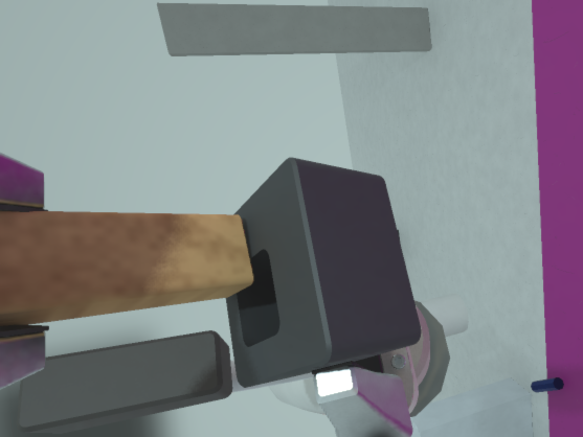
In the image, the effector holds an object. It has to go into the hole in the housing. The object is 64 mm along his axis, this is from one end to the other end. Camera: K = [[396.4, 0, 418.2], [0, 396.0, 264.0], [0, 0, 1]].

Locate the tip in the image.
(233, 257)

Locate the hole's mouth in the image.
(255, 299)

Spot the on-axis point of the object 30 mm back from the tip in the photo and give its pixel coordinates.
(54, 268)

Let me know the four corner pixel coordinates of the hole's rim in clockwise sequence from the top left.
(233, 272), (267, 245), (281, 332), (244, 349)

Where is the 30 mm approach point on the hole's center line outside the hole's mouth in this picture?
(66, 313)

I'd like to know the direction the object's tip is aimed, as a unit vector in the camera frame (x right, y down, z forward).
[0.65, -0.08, 0.76]

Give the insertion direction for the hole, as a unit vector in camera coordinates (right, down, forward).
[0.69, -0.01, 0.73]

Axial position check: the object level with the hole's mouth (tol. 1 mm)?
Yes

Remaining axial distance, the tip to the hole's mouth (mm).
1 mm

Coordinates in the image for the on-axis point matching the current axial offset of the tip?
(251, 299)

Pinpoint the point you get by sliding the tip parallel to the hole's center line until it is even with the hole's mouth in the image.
(237, 257)

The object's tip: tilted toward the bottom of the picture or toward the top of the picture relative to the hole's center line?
Up

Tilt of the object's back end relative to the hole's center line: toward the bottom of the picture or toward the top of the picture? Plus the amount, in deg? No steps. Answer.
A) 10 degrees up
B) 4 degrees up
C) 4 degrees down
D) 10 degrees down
C

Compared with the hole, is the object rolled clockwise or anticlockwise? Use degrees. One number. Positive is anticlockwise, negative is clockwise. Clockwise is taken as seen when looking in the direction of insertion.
-3

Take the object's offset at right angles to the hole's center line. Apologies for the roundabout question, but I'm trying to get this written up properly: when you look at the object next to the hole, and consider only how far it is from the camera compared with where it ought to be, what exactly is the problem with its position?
It's too far from the camera

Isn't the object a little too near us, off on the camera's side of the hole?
No

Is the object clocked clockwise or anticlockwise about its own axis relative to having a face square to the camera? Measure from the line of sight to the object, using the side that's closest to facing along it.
Anticlockwise

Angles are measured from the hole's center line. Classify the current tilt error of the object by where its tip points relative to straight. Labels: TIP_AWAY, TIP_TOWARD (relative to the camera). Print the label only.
TIP_AWAY

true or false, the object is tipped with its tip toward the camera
false
